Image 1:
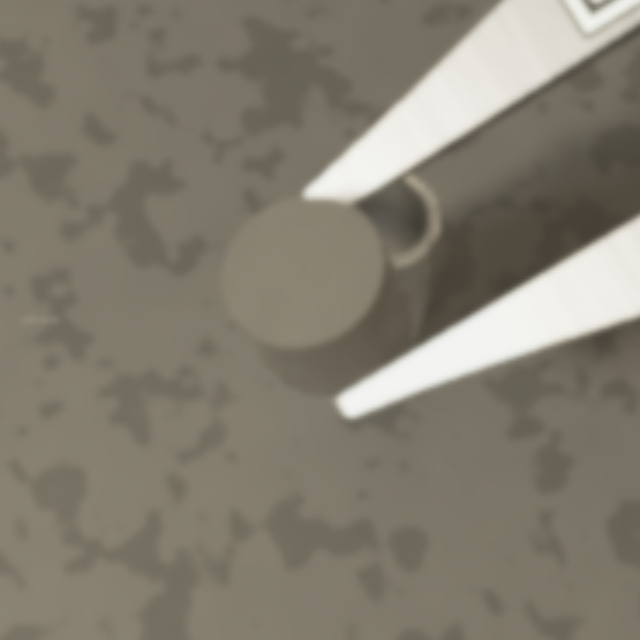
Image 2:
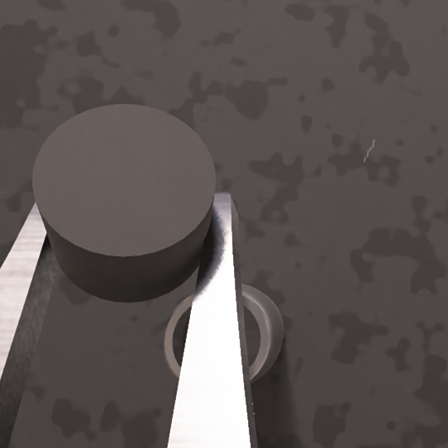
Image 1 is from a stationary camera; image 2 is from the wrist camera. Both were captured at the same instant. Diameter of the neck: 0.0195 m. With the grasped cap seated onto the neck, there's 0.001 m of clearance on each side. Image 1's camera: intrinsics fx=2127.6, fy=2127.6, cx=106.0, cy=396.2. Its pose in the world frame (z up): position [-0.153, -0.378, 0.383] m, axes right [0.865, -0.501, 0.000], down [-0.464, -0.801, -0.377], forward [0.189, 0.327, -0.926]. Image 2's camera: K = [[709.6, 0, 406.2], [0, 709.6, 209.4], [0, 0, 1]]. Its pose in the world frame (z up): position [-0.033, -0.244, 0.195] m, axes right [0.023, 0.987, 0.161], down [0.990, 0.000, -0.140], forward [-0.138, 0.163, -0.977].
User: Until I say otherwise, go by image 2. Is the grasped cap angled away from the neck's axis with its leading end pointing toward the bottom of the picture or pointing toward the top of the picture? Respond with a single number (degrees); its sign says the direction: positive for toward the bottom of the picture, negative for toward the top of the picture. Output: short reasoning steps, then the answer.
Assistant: Leading end at [132, 233]
20 mm back along its center line: [128, 183]
If it were straight, that would be at [104, 219]
The difference has a component of 37.4 px toward the top of the picture
At about 6.42 px/mm, that's 37.4 / 6.42 = 5.8 mm
Its rear end leans asin(5.8 / 20) = 17° that way, so its leading end points toward the bottom of the picture
So: 17
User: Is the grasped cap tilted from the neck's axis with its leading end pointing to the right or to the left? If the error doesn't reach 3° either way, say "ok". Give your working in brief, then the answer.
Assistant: Leading end at [132, 233]
20 mm back along its center line: [128, 183]
If it were straight, that would be at [104, 219]
The difference has a component of 20.3 px to the right
At about 6.83 px/mm, that's 20.3 / 6.83 = 3.0 mm
Its rear end leans asin(3.0 / 20) = 9° that way, so its leading end points to the left
So: left
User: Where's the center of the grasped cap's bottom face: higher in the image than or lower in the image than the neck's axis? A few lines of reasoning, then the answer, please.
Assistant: Leading end at [132, 233], neck at [216, 340]
Gap along the axis ≈ 4.3 mm
Pushed straight on, it lands at [137, 236]
Its miss has a component of 103.9 px toward the top of the picture
Scale that way ≈ 5.42 px/mm
Offset = 103.9 / 5.42 = 19.2 mm
So: higher
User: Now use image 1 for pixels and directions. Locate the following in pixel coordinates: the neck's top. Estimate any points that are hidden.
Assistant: [383, 215]
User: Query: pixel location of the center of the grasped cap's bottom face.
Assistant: [335, 324]
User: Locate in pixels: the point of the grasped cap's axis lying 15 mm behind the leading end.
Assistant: [313, 288]
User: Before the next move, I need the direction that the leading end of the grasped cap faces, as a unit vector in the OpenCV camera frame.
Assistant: [0.33, 0.35, 0.88]
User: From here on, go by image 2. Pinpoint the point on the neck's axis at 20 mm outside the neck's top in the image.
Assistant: [204, 345]
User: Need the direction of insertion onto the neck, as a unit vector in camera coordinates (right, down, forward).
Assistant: [-0.16, 0.14, 0.98]
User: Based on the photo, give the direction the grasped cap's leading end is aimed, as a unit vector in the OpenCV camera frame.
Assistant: [-0.30, 0.42, 0.86]
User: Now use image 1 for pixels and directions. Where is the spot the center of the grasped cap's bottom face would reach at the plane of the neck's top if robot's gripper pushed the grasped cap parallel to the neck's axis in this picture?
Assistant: [332, 334]
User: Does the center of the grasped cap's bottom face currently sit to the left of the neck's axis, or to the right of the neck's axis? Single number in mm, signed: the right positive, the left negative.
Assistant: -3.3
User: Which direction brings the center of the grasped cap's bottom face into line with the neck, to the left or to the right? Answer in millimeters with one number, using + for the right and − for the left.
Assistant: 3.3
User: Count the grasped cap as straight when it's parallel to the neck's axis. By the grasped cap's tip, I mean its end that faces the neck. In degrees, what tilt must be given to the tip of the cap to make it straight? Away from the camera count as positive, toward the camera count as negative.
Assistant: -6°
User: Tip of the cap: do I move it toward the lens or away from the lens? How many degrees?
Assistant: Toward the lens, 6°
